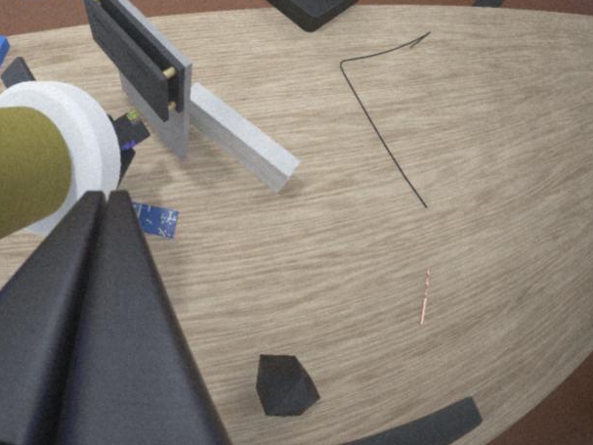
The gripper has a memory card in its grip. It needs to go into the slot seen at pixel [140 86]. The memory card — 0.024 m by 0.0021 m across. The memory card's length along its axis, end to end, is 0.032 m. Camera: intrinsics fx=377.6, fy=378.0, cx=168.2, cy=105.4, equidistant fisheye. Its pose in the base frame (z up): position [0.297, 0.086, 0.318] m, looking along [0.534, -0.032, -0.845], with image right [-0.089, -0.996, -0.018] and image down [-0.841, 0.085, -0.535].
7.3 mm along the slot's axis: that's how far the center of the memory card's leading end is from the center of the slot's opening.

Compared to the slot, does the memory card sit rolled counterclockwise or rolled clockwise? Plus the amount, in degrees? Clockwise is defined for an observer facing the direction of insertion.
Clockwise, 28 deg

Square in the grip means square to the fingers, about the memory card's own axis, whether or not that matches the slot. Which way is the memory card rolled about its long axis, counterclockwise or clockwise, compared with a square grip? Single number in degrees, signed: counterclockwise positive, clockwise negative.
-10

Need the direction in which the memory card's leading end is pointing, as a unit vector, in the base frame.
[0.53, -0.85, -0.02]

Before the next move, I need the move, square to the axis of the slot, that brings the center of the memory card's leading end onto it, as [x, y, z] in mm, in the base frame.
[7.4, 4.6, 29.3]

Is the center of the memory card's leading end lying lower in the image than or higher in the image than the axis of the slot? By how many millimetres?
Lower, 22 mm

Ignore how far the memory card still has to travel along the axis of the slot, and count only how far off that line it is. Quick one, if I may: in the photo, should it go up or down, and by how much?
Up, 22 mm

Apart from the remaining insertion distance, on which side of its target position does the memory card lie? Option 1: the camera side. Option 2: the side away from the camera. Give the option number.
2

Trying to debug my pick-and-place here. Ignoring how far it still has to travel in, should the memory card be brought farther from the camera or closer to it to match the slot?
Closer

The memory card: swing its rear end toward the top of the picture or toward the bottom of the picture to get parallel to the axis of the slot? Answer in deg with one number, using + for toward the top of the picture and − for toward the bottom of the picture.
0

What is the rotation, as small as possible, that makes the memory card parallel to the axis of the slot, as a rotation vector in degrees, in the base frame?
[-1, -1, 0]

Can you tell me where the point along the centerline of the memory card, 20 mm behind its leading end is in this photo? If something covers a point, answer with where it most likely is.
[120, 136]

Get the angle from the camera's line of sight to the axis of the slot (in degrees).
74 deg

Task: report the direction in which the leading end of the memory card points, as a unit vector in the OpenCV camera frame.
[0.80, -0.50, 0.33]

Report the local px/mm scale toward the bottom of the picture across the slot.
1.4

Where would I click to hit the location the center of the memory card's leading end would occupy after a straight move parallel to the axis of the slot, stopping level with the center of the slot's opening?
[150, 116]
